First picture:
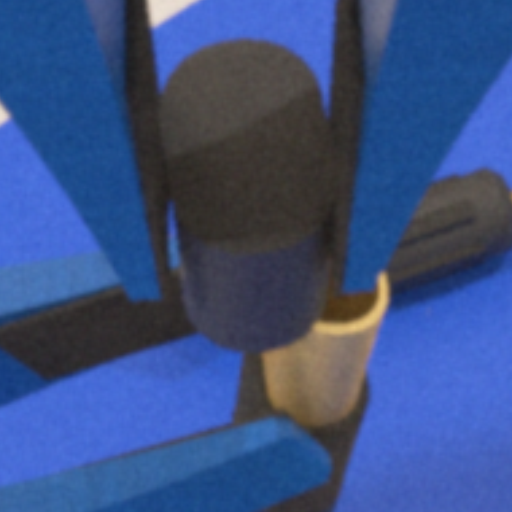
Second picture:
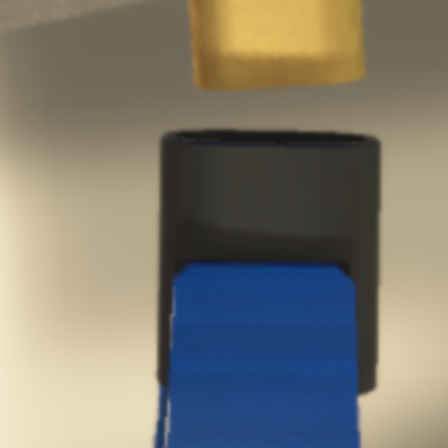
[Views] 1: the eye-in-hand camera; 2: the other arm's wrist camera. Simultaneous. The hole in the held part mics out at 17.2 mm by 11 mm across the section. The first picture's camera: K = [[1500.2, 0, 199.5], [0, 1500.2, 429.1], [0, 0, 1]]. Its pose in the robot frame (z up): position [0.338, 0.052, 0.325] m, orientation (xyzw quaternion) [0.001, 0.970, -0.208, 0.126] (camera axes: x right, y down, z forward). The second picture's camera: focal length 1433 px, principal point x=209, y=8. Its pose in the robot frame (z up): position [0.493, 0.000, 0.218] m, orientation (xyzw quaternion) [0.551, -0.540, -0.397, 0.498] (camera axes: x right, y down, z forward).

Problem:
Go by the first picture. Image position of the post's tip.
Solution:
x=331, y=260
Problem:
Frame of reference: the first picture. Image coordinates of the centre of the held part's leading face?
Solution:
x=250, y=257
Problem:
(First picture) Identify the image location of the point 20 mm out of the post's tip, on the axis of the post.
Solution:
x=358, y=141
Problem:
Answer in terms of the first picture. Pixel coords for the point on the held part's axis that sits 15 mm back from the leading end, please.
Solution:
x=248, y=182
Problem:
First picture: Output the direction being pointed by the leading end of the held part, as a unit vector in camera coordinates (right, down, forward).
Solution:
[0.05, 0.32, 0.95]
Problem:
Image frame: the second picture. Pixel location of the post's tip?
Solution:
x=279, y=79
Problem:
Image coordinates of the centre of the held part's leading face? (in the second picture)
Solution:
x=270, y=136
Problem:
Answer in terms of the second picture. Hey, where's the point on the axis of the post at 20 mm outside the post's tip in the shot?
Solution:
x=293, y=285
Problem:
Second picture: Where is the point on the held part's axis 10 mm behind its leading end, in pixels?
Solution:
x=268, y=248
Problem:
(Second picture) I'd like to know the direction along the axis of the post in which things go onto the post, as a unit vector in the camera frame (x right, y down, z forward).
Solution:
[-0.07, -0.99, -0.09]
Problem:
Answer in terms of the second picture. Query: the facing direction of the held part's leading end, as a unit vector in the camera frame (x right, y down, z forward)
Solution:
[0.02, -1.00, 0.00]
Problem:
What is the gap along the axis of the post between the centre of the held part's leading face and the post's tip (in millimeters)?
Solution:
4
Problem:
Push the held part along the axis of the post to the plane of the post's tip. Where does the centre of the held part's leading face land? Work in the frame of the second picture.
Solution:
x=267, y=93
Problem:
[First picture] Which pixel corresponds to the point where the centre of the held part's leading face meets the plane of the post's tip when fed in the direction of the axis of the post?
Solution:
x=247, y=277
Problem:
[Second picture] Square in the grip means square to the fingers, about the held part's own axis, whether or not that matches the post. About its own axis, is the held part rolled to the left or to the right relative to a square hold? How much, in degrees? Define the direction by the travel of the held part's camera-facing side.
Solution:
6 deg left
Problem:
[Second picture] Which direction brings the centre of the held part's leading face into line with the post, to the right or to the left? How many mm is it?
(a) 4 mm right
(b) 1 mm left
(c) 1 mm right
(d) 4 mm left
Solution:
c
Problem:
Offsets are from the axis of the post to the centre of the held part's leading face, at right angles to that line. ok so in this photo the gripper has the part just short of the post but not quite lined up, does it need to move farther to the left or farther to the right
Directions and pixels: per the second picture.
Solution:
farther to the right
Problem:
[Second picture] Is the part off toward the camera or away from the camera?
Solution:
toward the camera
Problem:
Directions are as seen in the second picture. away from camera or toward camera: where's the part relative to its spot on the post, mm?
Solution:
toward camera, 8 mm
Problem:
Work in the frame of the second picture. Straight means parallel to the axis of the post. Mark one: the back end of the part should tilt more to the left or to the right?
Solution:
right
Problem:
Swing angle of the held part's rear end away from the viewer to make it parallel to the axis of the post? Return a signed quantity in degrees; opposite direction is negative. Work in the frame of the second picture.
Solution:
5
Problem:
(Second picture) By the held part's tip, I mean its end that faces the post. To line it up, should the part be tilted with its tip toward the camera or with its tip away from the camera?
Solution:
Tilt it 5° with its tip toward the camera.
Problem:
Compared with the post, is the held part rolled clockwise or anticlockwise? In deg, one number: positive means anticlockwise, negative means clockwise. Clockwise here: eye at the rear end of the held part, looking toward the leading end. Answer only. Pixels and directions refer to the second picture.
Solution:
0
